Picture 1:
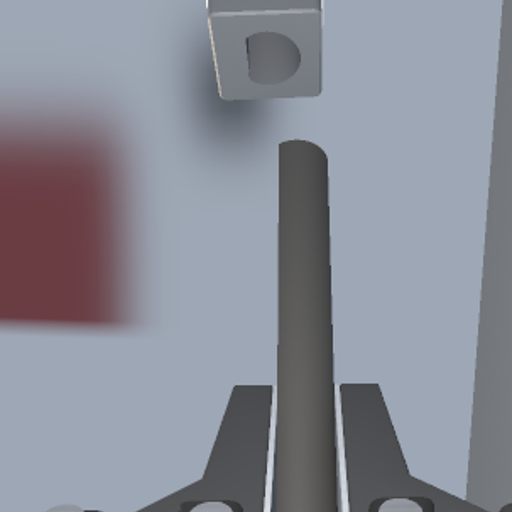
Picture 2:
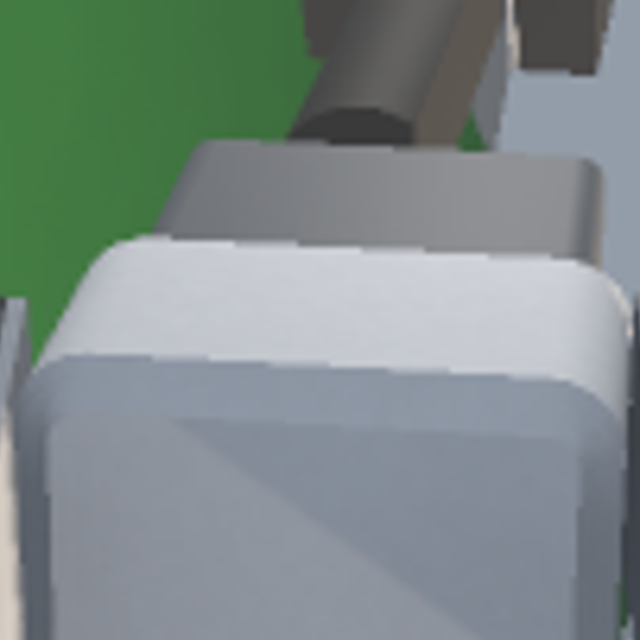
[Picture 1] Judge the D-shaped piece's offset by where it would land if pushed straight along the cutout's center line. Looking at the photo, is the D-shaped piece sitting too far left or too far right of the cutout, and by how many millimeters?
Too far right, 3.9 mm

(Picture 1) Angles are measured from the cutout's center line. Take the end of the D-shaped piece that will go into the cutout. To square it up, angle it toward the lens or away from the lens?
Toward the lens

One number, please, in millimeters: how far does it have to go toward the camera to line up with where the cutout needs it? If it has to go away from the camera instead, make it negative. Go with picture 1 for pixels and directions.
+0.9 mm

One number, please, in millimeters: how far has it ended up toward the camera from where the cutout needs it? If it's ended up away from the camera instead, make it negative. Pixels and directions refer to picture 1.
-0.9 mm

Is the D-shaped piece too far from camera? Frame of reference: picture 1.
Yes

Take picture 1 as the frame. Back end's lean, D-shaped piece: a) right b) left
b

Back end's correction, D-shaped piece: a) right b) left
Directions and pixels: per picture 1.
a

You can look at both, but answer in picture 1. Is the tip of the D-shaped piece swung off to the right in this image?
Yes.
